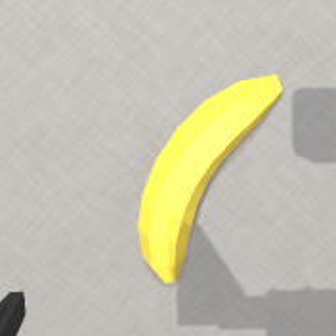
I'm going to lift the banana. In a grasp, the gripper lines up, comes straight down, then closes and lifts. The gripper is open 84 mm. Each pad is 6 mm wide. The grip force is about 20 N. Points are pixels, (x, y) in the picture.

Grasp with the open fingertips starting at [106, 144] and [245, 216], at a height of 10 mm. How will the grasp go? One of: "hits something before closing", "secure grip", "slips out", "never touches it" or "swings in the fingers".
secure grip
